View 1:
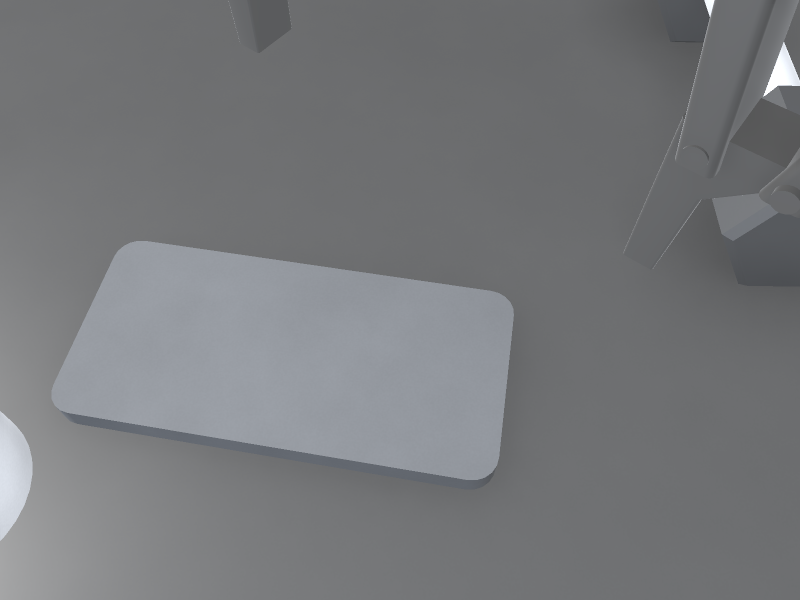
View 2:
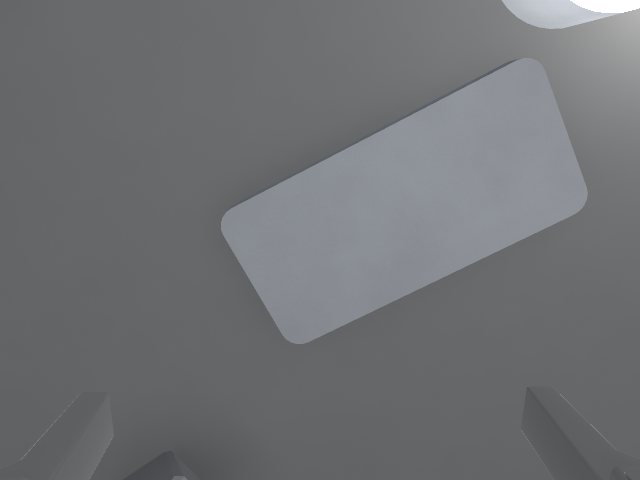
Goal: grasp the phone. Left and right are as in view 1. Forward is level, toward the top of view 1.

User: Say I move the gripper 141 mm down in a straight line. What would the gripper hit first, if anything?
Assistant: The phone
